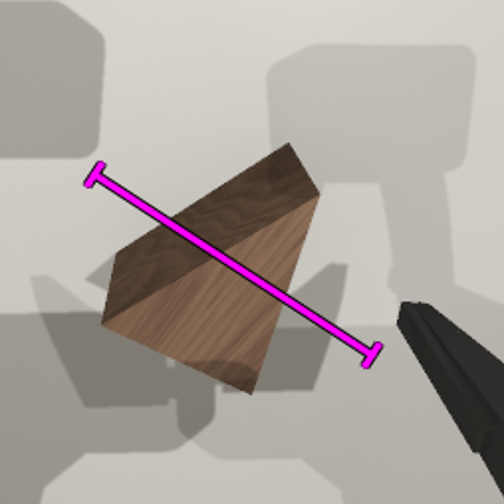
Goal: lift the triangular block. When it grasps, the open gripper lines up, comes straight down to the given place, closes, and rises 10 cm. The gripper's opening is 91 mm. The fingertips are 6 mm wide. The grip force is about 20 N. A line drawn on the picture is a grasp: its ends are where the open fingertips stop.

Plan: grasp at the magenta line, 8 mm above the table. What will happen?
It's held firmly, and lifts cleanly.
